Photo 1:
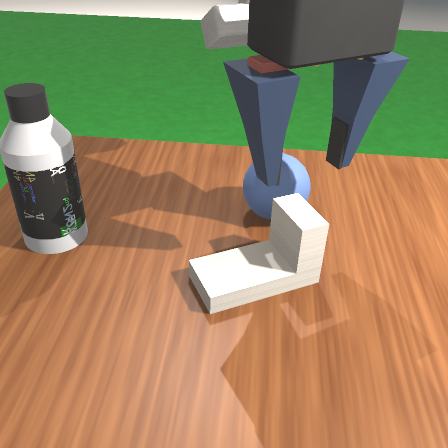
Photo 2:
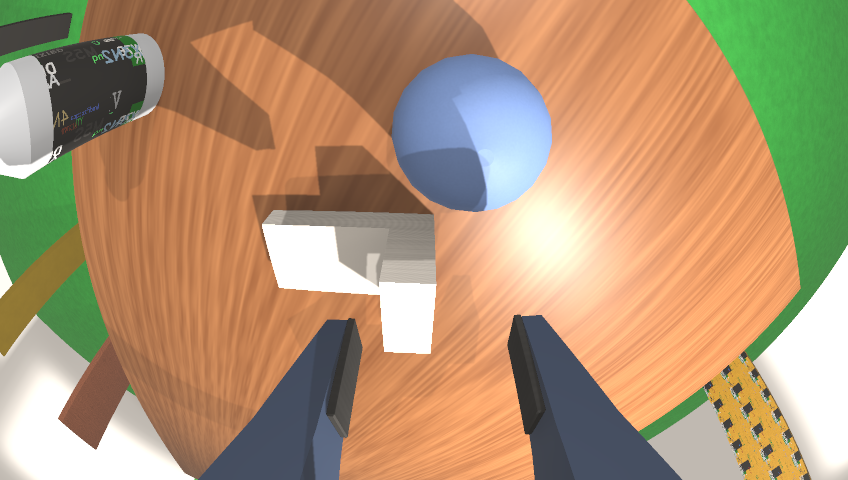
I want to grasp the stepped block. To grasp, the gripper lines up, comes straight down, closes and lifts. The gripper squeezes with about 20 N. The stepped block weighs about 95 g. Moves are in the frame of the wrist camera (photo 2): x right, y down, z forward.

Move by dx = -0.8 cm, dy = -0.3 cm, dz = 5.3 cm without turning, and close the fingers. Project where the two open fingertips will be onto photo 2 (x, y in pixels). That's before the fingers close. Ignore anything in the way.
[363, 298] and [467, 296]

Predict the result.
It's held firmly, and lifts cleanly.
